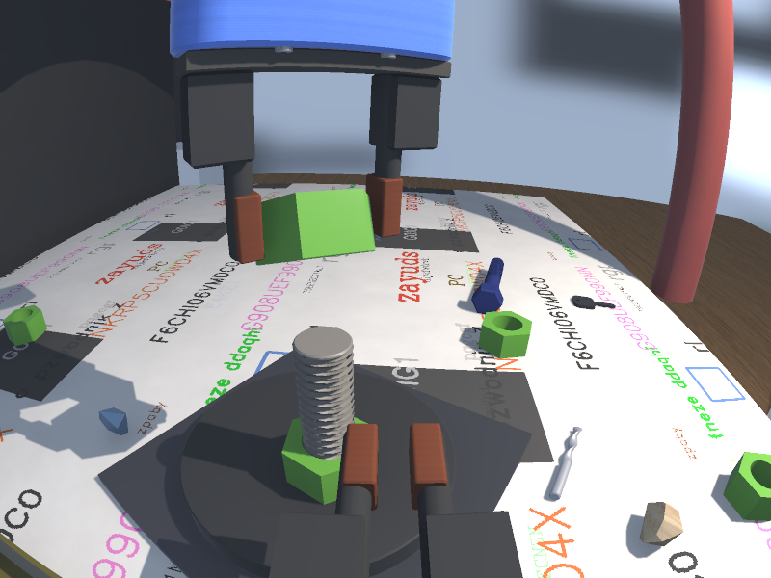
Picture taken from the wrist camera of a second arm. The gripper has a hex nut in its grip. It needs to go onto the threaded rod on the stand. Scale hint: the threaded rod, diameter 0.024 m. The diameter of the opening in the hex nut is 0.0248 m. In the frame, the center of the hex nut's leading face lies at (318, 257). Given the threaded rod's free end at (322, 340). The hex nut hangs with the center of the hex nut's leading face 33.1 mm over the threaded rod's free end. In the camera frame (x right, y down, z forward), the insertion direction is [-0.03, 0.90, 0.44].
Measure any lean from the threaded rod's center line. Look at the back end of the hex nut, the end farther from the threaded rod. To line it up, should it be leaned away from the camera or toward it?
Toward it

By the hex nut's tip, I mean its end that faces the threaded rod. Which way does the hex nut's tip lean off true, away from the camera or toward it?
Toward

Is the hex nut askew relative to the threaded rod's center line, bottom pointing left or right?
right

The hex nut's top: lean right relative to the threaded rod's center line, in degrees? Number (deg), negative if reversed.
-5

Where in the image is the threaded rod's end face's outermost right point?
(351, 339)

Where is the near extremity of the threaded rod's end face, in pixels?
(323, 356)

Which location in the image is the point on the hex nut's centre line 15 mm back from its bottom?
(313, 215)

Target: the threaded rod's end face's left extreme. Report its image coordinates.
(294, 341)

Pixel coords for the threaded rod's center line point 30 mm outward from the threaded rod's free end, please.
(319, 267)

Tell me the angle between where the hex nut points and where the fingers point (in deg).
23

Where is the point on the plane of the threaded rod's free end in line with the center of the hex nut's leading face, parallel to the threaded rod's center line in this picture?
(321, 339)

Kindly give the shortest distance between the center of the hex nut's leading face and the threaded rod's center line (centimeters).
0.10
